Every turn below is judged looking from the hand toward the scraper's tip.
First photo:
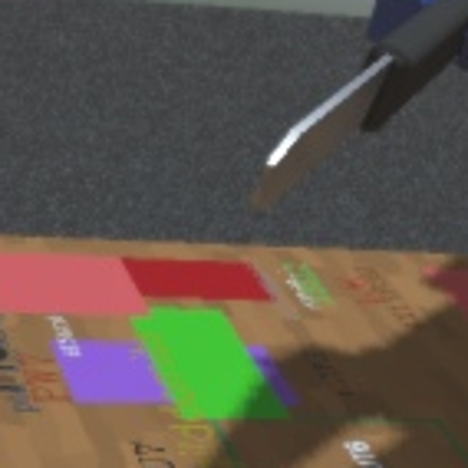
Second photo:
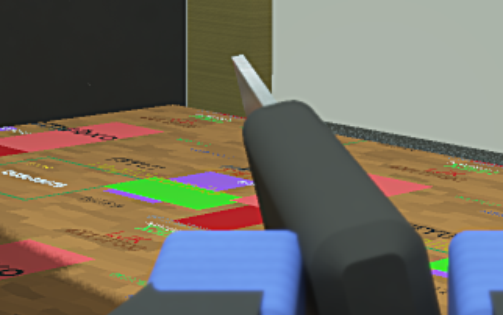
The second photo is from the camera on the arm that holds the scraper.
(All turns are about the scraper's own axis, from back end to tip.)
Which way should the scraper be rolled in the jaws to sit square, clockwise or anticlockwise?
clockwise
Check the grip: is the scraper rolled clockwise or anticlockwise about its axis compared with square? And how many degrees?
anticlockwise, 13°
